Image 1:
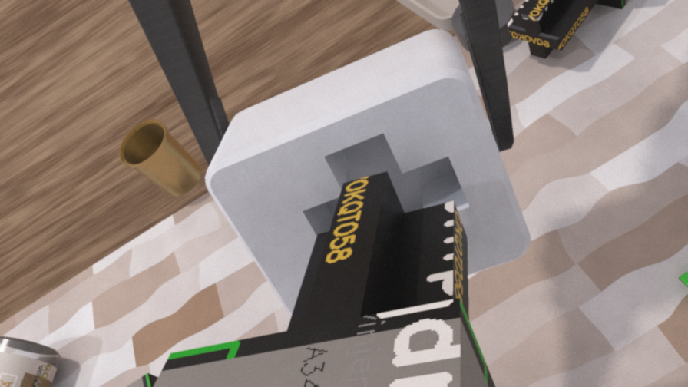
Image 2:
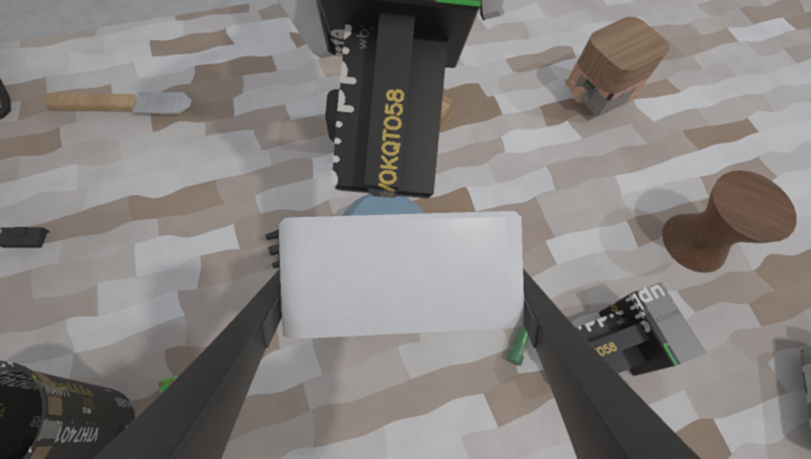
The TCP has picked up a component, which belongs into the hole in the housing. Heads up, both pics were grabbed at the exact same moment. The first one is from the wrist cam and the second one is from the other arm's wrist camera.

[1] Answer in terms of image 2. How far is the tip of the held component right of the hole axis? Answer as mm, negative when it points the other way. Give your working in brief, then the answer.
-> Tip at [382, 193], hole at [385, 217]
Gap along the axis ≈ 8.1 mm
Pushed straight in, it lands at [383, 217]
Its miss has a component of 1.7 px left
Scale that way ≈ 2.92 px/mm
Offset = 1.7 / 2.92 = 0.6 mm
Answer: -0.6
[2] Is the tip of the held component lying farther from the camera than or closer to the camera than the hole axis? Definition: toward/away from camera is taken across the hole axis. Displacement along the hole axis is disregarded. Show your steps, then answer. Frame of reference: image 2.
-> Image 2: tip at [382, 193], hole at [385, 217]
Image 1: tip at [391, 232], hole at [385, 209]
Let g be the gap along the axis, d the offset away from image 2's camera, and s the offset to the right in image 2
s ≈ -0.6 mm
In image 2 it looks 8.0 mm out along the axis: 1.0 g - 0.02 d = 8.0
In image 1 it looks 5.8 mm out along the axis: 0.53 g + 0.8 d + 0.29 s = 5.8
Solving: g = 8.0 mm, d = 2.1 mm
Answer: farther
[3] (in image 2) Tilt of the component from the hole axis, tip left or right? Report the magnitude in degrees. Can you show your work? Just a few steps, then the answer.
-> Tip at [382, 193]
50 mm back along its center line: [395, 49]
If it were straight, that would be at [378, 48]
The difference has a component of 17.7 px right
At about 2.9 px/mm, that's 17.7 / 2.9 = 6.1 mm
Its back end leans asin(6.1 / 50) = 7° that way, so its tip points left
Answer: 7° left
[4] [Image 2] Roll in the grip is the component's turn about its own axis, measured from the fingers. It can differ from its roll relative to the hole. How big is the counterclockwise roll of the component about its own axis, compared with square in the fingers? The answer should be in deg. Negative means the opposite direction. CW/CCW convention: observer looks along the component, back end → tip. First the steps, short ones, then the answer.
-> Across its tip, its midline runs from [336, 189] to [428, 198]
Square in the fingers, that would run from [341, 191] to [426, 196]
So it's rolled about 22° counterclockwise
Answer: 22
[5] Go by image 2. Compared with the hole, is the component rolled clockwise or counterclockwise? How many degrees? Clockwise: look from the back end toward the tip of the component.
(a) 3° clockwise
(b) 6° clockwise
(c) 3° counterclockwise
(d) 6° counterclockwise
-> a
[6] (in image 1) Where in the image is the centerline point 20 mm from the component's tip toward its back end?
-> [382, 288]
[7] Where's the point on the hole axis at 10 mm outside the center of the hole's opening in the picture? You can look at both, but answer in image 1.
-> [386, 231]
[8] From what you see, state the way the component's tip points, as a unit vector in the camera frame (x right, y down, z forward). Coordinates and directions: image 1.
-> [0.15, -0.54, 0.83]
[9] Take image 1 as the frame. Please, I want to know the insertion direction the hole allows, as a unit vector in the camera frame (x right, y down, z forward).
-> [0.04, -0.51, 0.86]
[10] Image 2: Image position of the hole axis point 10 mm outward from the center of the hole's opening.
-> [384, 187]
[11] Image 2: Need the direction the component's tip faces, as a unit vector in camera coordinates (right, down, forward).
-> [-0.09, 1.00, 0.00]
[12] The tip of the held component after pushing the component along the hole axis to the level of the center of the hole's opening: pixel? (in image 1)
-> [390, 214]
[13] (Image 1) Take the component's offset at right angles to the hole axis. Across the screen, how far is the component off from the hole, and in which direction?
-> 1.2 mm to the right
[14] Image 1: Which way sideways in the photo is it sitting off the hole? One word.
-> right
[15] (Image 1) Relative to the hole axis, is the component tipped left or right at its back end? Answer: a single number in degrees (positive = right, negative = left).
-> -7
